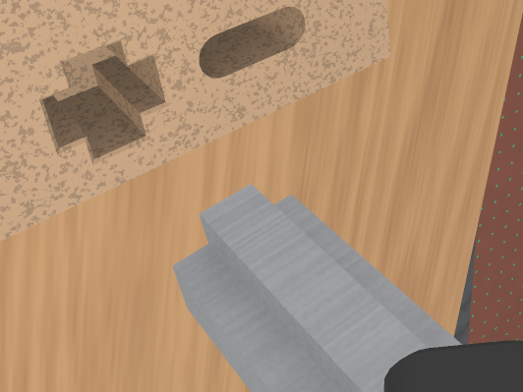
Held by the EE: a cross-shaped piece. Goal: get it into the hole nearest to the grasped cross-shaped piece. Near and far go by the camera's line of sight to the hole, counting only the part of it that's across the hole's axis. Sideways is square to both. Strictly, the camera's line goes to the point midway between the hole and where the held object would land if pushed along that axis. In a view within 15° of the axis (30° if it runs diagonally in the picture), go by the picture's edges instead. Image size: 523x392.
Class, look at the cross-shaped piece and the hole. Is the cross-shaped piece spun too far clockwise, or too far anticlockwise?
anticlockwise
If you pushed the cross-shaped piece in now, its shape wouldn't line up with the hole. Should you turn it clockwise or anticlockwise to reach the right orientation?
Turn it clockwise.
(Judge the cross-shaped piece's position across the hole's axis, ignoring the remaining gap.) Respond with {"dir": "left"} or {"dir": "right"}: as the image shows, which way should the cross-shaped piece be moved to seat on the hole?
{"dir": "right"}
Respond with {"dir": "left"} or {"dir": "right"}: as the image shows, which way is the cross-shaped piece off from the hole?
{"dir": "left"}
